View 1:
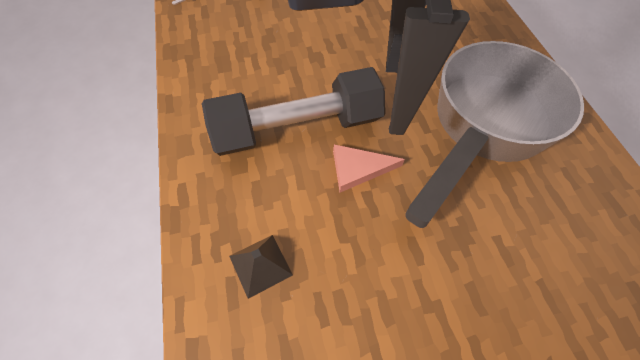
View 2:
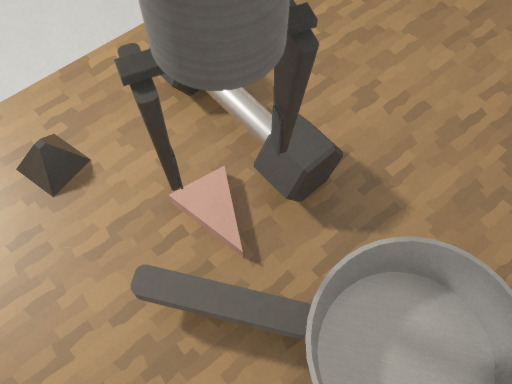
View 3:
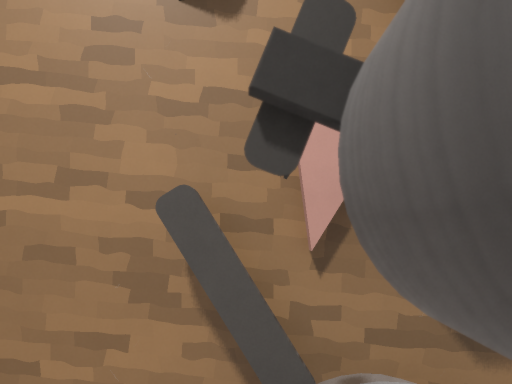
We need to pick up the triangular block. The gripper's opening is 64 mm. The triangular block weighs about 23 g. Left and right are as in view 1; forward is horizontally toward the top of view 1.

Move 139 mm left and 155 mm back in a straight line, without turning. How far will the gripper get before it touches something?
All the way
